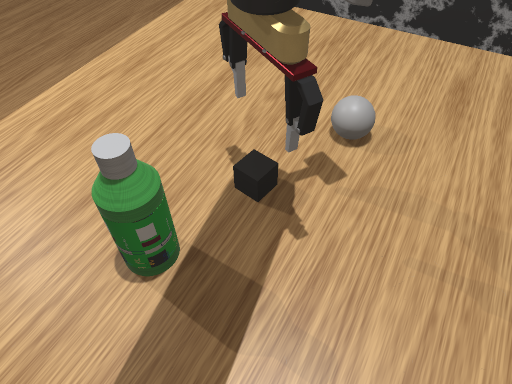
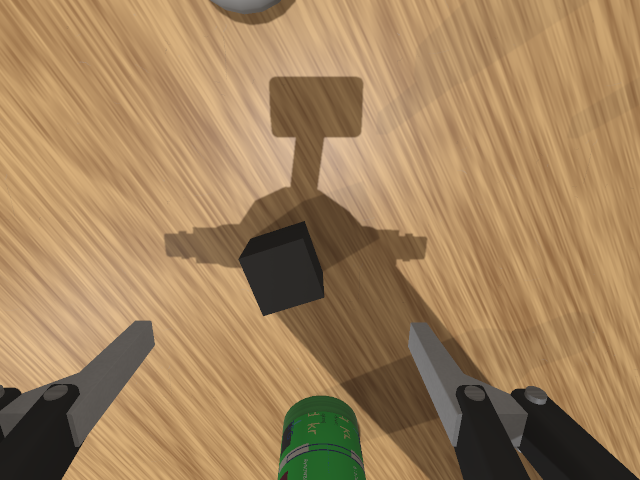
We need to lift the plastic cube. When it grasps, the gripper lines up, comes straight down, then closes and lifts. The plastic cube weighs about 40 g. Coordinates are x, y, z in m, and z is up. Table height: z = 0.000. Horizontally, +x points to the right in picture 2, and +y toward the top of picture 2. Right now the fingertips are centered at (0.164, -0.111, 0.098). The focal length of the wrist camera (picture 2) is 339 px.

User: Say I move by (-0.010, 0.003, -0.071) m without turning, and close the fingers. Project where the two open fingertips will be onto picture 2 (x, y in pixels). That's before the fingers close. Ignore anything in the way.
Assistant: (193, 254) and (357, 255)

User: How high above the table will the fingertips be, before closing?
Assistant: 0.026 m

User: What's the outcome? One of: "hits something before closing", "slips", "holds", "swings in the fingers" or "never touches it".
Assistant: holds

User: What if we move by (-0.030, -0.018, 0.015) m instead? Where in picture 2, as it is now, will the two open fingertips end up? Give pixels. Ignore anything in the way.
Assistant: (47, 410) and (326, 411)

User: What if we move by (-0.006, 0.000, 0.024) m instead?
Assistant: (92, 382) and (410, 383)
